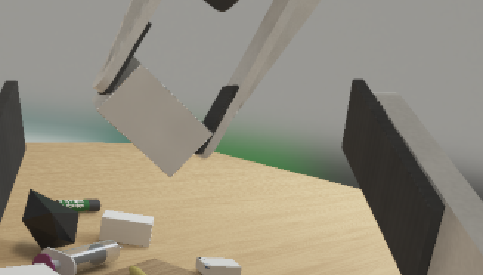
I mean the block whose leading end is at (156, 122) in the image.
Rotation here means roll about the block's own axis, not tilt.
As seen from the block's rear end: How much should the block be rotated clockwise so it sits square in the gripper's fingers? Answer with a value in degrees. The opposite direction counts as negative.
10

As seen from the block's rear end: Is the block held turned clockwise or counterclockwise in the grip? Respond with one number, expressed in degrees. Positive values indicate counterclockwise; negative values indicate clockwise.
10

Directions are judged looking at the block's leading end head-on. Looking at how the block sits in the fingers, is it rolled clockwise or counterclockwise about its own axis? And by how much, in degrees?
Clockwise, 10°

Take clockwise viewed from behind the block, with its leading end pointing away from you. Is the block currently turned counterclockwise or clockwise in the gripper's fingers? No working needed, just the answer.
Counterclockwise
